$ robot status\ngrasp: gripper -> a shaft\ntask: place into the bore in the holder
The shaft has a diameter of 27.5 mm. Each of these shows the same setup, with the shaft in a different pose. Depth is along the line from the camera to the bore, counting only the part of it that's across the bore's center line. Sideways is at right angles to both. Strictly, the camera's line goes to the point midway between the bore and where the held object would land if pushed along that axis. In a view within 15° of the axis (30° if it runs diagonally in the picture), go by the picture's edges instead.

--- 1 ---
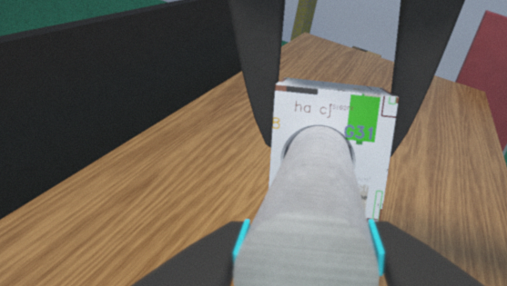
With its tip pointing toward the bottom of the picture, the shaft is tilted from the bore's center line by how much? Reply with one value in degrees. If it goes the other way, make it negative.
2
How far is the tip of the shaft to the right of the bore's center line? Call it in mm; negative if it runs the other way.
0.6
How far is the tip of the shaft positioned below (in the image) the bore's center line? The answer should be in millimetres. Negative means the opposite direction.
-2.8
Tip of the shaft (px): [319, 156]
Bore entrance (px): [318, 162]
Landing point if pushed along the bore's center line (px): [319, 156]
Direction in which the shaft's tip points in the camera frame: [-0.01, -0.26, 0.97]
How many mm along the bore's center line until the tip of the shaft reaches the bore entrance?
Hard to tell when looking along the axis: roughly 0 to 5 mm. A side view would help.

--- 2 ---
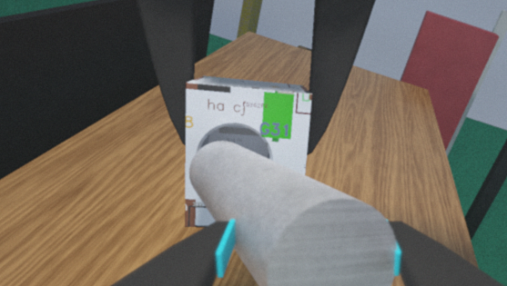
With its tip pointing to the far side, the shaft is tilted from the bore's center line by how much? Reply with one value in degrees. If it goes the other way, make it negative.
11
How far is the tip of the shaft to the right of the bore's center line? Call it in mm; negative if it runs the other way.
-3.4
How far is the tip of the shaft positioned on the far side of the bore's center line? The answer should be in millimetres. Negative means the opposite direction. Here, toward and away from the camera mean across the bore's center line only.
4.6
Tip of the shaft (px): [222, 172]
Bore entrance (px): [234, 160]
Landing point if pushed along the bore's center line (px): [224, 167]
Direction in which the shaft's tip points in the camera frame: [-0.42, -0.18, 0.89]
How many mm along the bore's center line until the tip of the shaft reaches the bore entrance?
Hard to tell when looking along the axis: roughly 0 to 13 mm. A side view would help.
